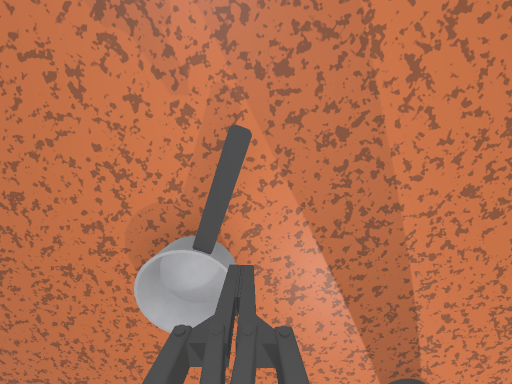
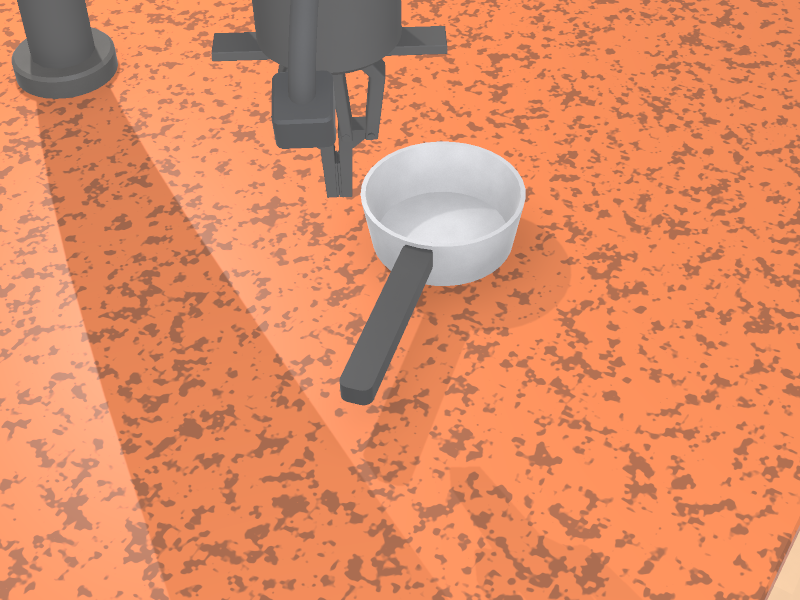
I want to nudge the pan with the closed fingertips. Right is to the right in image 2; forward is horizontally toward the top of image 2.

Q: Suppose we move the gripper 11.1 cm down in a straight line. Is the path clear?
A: Yes
